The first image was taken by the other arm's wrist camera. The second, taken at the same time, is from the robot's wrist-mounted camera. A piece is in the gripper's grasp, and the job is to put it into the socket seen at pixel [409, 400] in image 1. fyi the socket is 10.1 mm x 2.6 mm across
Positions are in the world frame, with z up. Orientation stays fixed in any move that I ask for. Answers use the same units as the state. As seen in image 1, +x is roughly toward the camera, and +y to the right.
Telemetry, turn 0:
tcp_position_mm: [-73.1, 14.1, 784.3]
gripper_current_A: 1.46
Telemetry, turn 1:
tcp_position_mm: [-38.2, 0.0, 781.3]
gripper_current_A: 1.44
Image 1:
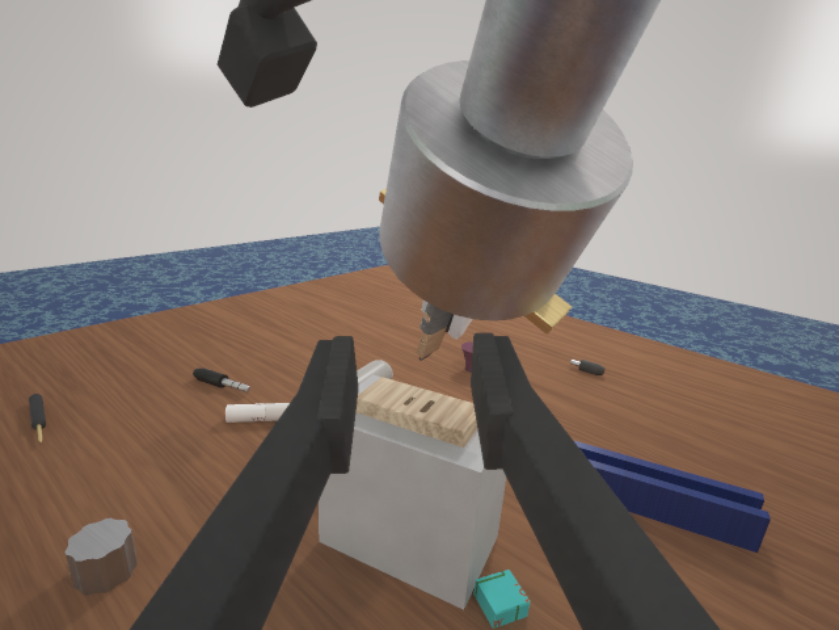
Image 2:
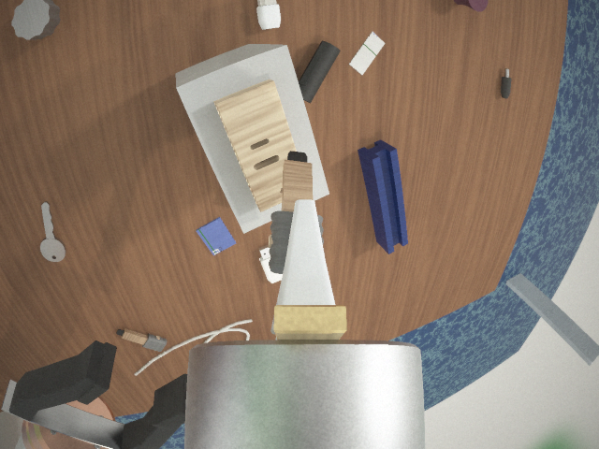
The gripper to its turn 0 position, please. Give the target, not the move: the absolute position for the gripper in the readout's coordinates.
[-73.1, 14.1, 784.3]
